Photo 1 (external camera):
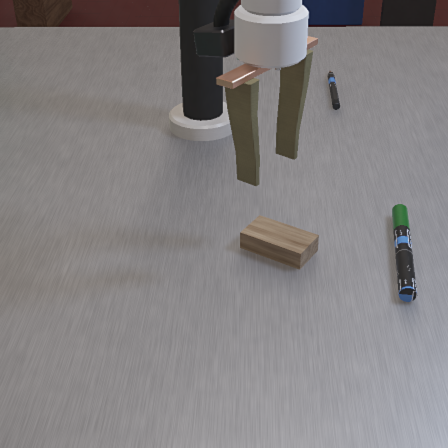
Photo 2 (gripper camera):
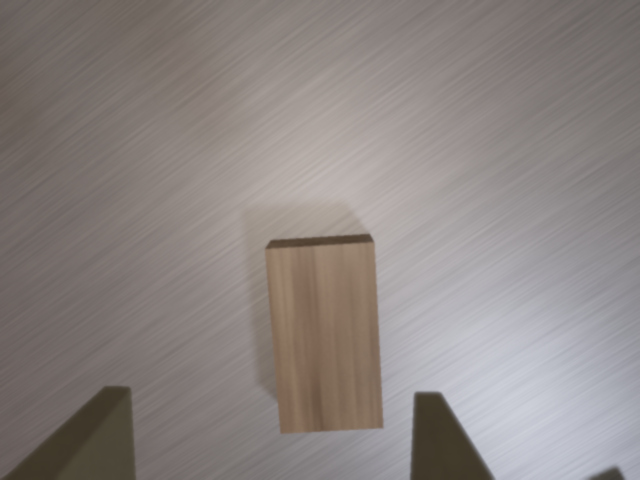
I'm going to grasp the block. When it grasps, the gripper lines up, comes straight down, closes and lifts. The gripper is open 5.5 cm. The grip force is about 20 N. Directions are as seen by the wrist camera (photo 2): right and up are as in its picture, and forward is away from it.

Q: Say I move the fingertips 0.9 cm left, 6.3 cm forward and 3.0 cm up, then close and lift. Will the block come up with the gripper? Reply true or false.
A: false

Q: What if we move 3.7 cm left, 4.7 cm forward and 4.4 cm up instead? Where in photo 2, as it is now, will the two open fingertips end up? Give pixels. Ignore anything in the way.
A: (67, 222) and (256, 224)
